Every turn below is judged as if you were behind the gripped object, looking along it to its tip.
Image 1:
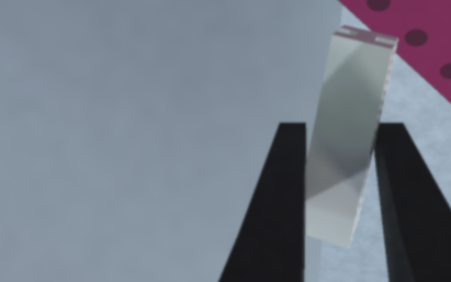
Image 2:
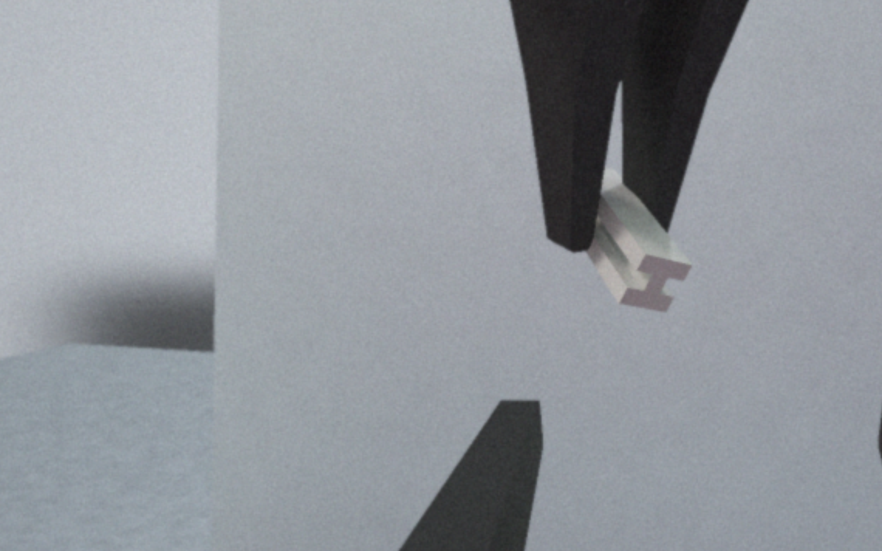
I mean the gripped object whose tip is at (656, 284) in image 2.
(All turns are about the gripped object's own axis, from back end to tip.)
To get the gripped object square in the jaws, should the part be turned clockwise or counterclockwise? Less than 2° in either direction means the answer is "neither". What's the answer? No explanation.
clockwise
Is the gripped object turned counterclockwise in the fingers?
yes
